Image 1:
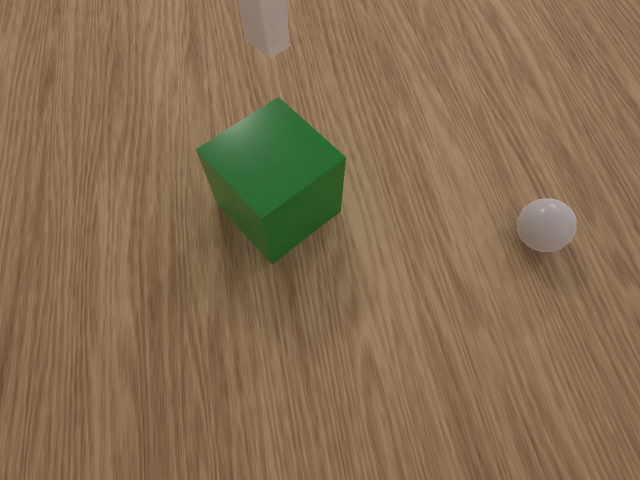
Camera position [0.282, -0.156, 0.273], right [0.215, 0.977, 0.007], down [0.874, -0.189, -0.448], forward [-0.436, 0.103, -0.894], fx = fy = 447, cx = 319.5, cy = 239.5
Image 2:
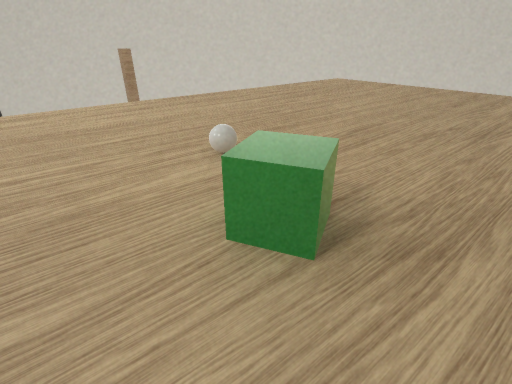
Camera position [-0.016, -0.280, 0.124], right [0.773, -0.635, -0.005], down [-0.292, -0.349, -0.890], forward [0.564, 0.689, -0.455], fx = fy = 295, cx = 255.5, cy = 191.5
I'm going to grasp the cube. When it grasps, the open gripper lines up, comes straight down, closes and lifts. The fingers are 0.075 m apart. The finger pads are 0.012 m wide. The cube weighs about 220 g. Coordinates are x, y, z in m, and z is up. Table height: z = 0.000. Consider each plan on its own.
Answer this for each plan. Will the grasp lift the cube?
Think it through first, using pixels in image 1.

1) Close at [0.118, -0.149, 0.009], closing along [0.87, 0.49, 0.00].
Open fingertips: [243, 168] and [311, 238]
Their height above the table: 0.009 m
Way in: clear.
The fingers overlap it by 0.053 m from their tips.
Width at the pads: 0.062 m
Once gripped, the pads press on it head-on.
Weight: about 220 g
Center of mass: [275, 183], 0.002 m horizontally from the middle of where it's gripped
The pads can hold that.
Answer: Yes

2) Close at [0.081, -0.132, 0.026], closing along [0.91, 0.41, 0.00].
Open fingertips: [258, 107] and [320, 177]
Their height above the table: 0.026 m
Way in: a finger hits the cube at [335, 148].
Answer: No

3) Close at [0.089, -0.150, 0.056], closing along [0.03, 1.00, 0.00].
Open fingertips: [199, 132] and [319, 115]
Their height above the table: 0.056 m
Way in: clear.
The fingers overlap it by 0.006 m from their tips.
They meet a corner or a slope.
That's too steep for friction to hold.
Answer: No

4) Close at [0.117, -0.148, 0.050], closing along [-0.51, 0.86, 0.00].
Open fingertips: [222, 201] and [317, 132]
Their height above the table: 0.050 m
Way in: clear.
The fingers overlap it by 0.013 m from their tips.
Width at the pads: 0.061 m
Once gripped, the pads press on it head-on.
Weight: about 220 g
Center of mass: [275, 183], 0.000 m horizontally from the middle of where it's gripped
The pads can hold that.
Answer: Yes

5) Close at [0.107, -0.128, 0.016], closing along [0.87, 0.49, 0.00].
Open fingertips: [268, 144] and [339, 212]
Their height above the table: 0.016 m
Way in: clear.
The fingers overlap it by 0.046 m from their tips.
Width at the pads: 0.062 m
Once gripped, the pads press on it head-on.
Weight: about 220 g
Center of mass: [275, 183], 0.023 m horizontally from the middle of where it's gripped
The pads can hold that.
Answer: Yes

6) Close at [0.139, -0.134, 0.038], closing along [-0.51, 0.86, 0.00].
Open fingertips: [254, 238] and [345, 166]
Their height above the table: 0.038 m
Way in: clear.
The fingers overlap it by 0.024 m from their tips.
Width at the pads: 0.061 m
Once gripped, the pads press on it head-on.
Weight: about 220 g
Center of mass: [275, 183], 0.028 m horizontally from the middle of where it's gripped
The pads can hold that.
Answer: Yes

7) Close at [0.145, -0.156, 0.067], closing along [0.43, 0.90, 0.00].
Open fingertips: [197, 176] and [330, 203]
Their height above the table: 0.067 m
Way in: clear.
Between the pads: nothing. They close 0.004 m short of it.
Answer: No

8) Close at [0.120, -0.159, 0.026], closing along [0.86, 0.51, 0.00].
Open fingertips: [224, 158] and [298, 230]
Their height above the table: 0.026 m
Way in: clear.
The fingers overlap it by 0.036 m from their tips.
Width at the pads: 0.062 m
Once gripped, the pads press on it head-on.
Weight: about 220 g
Center of mass: [275, 183], 0.010 m horizontally from the middle of where it's gripped
The pads can hold that.
Answer: Yes
